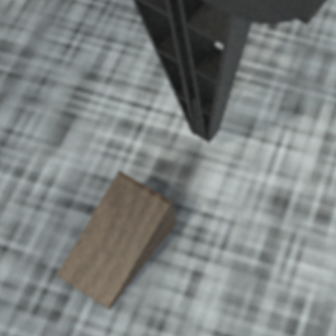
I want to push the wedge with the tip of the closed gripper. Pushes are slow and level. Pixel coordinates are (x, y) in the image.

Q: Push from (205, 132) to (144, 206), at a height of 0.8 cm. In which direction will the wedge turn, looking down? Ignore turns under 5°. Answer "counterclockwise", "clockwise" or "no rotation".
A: no rotation
